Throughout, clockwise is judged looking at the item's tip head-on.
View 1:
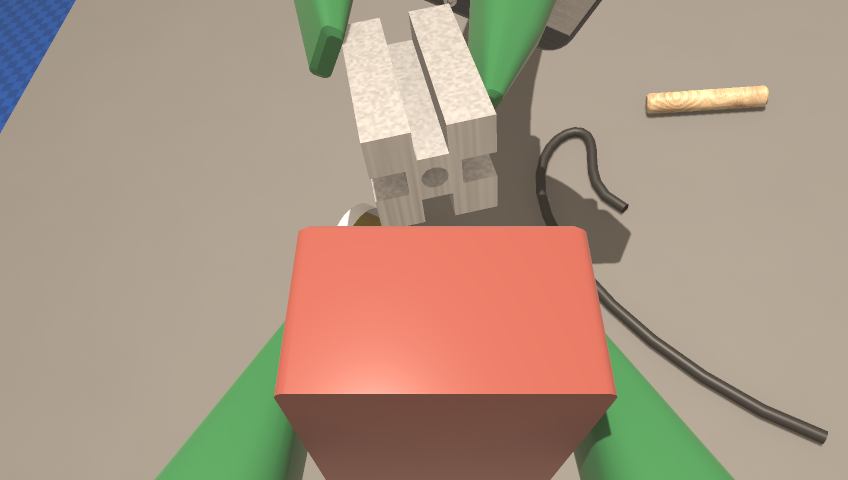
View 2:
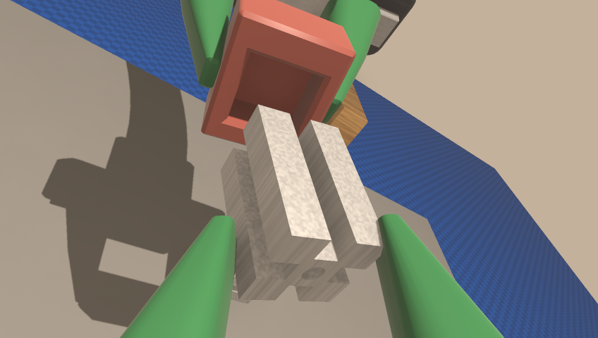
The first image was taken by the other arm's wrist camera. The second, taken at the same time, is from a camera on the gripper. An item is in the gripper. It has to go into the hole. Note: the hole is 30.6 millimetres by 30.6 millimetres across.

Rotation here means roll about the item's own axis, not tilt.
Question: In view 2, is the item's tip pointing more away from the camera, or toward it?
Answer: Away
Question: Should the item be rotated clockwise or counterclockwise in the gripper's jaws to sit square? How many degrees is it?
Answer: Clockwise, 30°
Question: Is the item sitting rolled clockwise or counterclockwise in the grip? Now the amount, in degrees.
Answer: Counterclockwise, 30°
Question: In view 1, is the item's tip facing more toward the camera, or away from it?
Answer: Toward
